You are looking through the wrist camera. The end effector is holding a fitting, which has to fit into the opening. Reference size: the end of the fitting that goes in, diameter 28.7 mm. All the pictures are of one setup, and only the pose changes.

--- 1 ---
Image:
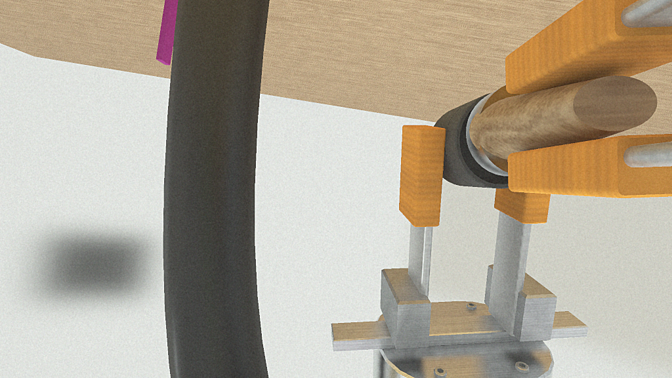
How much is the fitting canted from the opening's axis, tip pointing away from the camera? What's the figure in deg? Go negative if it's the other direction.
5

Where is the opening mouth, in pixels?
(502, 140)

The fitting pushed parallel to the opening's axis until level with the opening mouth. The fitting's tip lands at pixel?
(498, 135)

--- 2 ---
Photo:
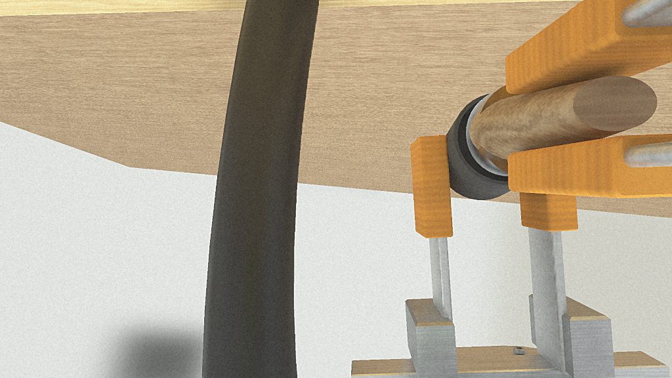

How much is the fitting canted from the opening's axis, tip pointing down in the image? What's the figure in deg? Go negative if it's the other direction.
-13

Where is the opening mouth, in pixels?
(503, 137)

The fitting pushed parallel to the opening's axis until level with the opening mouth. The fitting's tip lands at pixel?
(503, 136)
